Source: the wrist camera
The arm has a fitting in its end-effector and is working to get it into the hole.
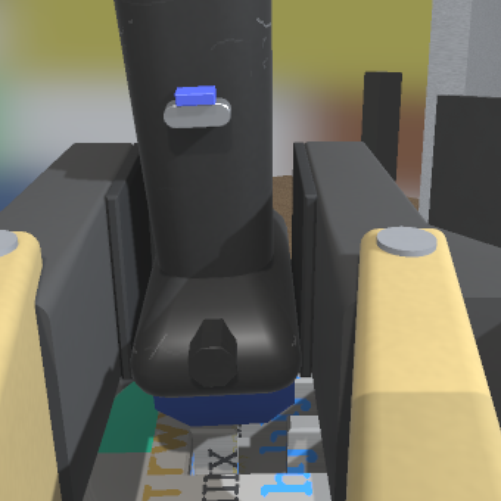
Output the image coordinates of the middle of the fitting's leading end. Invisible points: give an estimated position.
(230, 399)
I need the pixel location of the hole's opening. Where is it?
(262, 421)
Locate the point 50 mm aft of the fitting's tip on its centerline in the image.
(201, 49)
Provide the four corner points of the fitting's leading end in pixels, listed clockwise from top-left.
(196, 377), (265, 374), (267, 423), (191, 426)
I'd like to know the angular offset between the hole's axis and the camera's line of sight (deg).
51°
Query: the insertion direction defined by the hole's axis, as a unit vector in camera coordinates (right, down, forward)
[0.00, 0.93, 0.37]
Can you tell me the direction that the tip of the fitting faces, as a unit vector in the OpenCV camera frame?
[0.04, 0.90, 0.43]
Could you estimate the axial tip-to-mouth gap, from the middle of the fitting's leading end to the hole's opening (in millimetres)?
3 mm
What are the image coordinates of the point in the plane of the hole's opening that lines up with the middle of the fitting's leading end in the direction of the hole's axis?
(230, 415)
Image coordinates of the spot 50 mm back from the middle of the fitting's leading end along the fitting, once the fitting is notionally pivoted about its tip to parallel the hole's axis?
(222, 44)
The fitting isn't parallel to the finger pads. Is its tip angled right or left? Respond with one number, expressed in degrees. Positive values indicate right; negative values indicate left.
3
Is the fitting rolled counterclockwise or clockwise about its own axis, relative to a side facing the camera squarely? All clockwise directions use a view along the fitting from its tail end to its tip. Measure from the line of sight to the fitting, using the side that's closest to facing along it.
Clockwise
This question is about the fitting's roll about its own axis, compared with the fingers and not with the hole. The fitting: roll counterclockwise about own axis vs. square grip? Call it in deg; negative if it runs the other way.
0
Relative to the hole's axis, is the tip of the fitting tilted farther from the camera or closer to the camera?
Farther
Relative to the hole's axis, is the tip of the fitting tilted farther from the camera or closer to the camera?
Farther
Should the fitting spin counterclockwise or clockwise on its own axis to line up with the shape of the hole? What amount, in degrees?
0°
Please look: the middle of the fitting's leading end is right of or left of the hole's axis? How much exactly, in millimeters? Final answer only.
Left, 5 mm
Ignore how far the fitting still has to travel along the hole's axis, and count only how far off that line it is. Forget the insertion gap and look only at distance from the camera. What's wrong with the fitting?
Too far from the camera.
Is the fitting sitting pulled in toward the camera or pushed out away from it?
Pushed out away from the camera, 2 mm.
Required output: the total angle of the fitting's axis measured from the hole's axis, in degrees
4°
